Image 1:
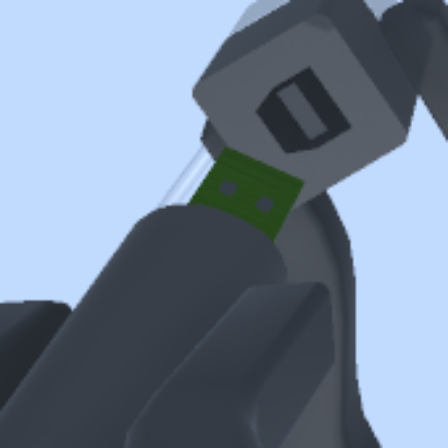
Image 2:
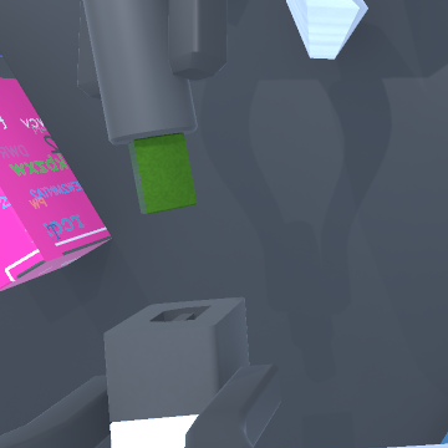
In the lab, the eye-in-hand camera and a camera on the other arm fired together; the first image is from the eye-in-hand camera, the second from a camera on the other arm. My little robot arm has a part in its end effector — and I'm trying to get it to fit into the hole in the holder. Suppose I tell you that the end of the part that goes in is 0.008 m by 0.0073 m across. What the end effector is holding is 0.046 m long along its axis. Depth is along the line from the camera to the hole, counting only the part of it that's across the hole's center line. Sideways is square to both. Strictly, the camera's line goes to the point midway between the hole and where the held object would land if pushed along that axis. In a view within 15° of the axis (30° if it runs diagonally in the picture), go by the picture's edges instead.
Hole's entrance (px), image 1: [300, 114]
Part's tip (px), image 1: [251, 193]
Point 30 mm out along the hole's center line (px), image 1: [230, 270]
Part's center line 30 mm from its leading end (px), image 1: [114, 425]
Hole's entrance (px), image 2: [179, 314]
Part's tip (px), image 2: [168, 209]
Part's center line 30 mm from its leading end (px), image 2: [134, 29]
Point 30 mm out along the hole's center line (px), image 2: [167, 130]
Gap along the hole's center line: 17.1 mm
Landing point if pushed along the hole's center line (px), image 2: [175, 313]
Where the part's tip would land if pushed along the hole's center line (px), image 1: [289, 114]
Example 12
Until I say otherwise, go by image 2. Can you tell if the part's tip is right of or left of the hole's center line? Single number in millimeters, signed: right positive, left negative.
-0.6
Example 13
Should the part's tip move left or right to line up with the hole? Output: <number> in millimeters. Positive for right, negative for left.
0.6
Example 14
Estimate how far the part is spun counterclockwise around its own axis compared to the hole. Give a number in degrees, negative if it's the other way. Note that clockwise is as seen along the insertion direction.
33
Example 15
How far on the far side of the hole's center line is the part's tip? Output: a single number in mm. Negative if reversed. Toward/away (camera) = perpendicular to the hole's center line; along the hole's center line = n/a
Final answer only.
1.0
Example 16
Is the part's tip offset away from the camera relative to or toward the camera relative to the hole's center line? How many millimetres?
Away, 1.0 mm
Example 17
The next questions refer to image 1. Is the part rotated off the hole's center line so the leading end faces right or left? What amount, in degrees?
Right, 3°
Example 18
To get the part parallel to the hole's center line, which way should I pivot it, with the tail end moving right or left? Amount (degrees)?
Right, 3°
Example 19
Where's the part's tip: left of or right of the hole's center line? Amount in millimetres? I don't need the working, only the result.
Left, 1.2 mm
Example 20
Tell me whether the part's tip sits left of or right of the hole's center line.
Left
